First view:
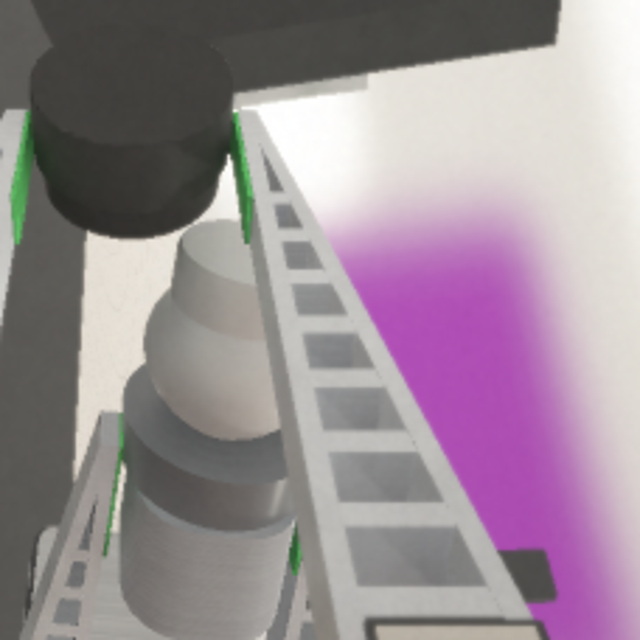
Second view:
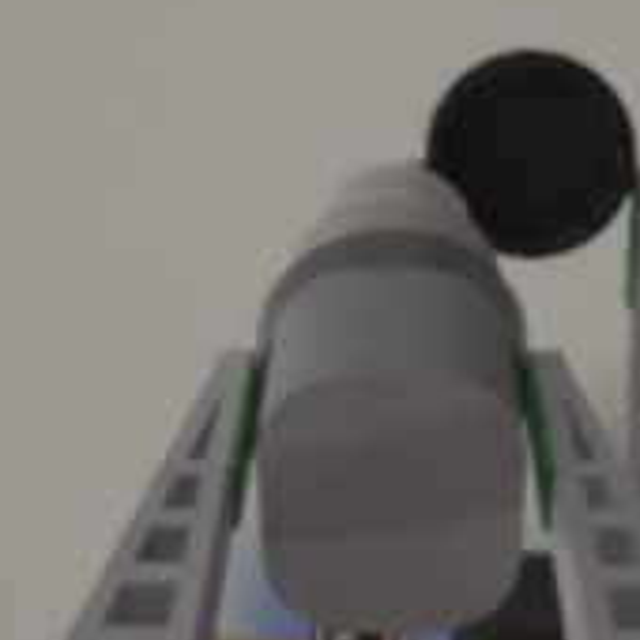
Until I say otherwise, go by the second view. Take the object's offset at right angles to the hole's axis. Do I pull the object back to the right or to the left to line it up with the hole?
right

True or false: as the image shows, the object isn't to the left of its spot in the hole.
False

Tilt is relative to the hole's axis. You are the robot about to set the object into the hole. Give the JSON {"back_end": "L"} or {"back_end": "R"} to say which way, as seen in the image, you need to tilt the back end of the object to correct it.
{"back_end": "L"}

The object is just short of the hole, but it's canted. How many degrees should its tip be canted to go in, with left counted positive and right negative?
-7°

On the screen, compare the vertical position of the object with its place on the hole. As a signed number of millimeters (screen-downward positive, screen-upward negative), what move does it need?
-12 mm

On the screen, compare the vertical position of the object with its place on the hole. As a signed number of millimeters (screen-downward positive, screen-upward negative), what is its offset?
+12 mm

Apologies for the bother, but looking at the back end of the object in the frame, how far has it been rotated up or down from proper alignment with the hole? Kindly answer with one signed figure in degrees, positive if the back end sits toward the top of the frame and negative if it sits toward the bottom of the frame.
-20°

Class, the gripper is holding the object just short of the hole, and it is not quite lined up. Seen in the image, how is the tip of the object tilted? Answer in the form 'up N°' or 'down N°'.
up 20°

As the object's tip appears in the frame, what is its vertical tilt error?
Tip tilted up
